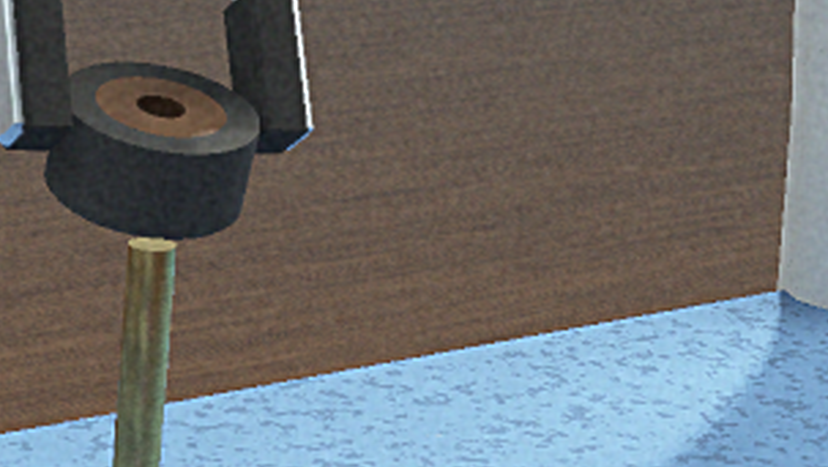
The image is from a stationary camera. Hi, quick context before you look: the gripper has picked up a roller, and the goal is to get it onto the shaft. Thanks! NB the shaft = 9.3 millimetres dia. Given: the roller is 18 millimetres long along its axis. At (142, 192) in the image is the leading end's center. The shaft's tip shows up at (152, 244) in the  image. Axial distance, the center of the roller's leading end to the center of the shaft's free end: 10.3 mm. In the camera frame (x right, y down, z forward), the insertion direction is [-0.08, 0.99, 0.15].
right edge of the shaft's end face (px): (176, 245)
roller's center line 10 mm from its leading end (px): (152, 146)
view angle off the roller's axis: 64°
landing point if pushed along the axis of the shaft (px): (138, 244)
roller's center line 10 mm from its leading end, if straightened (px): (146, 142)
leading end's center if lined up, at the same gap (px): (155, 192)

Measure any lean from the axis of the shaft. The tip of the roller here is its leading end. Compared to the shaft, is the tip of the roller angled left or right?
Left.

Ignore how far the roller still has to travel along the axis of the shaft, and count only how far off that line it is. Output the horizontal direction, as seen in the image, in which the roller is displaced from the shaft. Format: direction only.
left

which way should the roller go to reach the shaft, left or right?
right

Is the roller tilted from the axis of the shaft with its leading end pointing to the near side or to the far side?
far side

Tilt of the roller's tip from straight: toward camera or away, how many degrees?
Away, 11°
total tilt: 13°
